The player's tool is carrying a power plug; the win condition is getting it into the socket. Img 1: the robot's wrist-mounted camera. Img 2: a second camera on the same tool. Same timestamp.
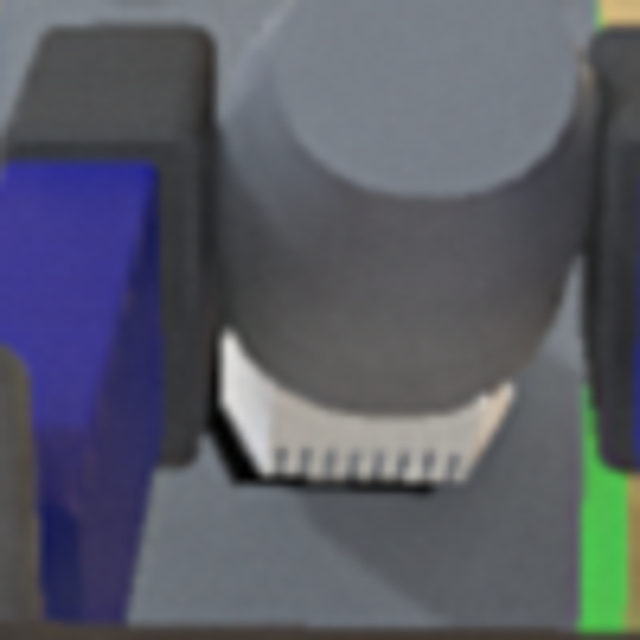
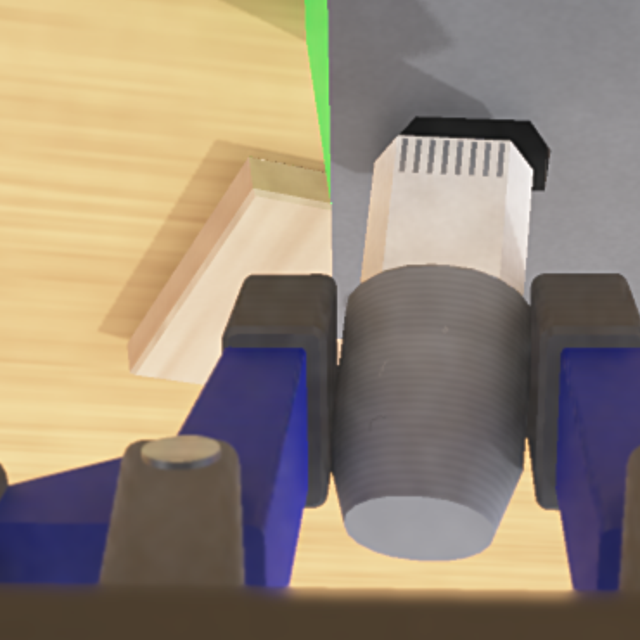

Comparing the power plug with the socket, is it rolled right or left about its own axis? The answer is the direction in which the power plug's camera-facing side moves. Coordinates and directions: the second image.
Left
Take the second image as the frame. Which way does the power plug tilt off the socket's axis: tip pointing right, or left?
Right
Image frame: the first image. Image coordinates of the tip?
(364, 388)
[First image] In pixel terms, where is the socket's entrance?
(335, 398)
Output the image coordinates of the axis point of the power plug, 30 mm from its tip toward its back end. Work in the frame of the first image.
(415, 118)
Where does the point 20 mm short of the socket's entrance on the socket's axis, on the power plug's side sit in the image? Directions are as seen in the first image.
(344, 233)
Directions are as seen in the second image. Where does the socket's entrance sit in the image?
(469, 154)
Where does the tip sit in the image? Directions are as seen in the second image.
(453, 170)
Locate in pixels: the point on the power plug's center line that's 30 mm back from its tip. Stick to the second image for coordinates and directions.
(423, 477)
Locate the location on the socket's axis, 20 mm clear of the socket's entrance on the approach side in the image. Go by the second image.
(462, 350)
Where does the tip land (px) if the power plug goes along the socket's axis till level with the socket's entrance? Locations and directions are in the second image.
(454, 152)
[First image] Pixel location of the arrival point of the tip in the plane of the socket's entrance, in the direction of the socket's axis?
(363, 403)
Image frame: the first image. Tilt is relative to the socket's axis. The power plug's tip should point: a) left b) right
b
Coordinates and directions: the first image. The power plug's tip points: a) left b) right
a
